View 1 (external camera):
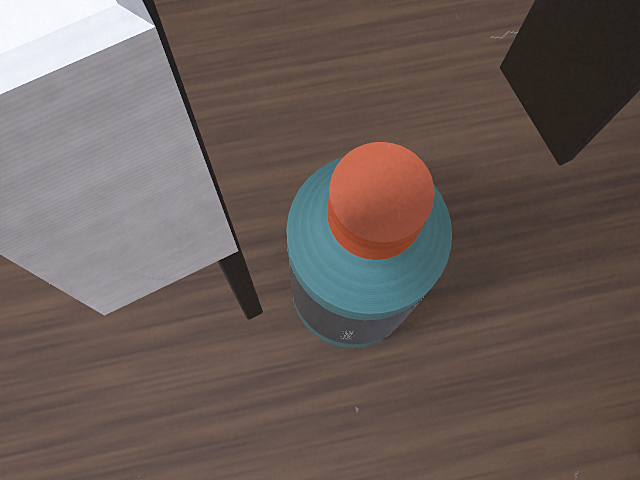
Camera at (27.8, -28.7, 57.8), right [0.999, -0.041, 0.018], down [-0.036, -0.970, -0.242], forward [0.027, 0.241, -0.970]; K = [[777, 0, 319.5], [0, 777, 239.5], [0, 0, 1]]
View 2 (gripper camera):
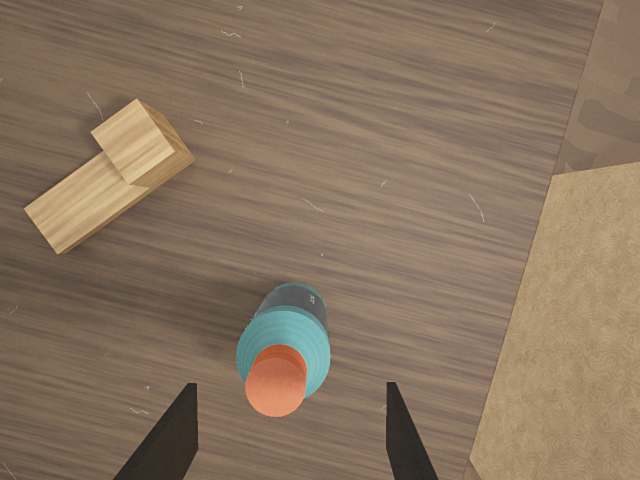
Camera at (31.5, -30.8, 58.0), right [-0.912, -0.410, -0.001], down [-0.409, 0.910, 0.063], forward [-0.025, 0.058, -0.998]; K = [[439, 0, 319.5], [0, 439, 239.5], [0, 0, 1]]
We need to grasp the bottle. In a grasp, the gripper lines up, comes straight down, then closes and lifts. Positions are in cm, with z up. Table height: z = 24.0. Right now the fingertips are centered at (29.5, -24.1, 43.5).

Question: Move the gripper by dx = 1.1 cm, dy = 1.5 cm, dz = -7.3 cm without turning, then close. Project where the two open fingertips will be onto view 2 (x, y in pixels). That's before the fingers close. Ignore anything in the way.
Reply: (205, 366) and (332, 366)

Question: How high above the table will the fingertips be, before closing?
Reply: 12.2 cm

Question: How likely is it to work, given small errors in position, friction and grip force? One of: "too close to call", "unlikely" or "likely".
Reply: likely
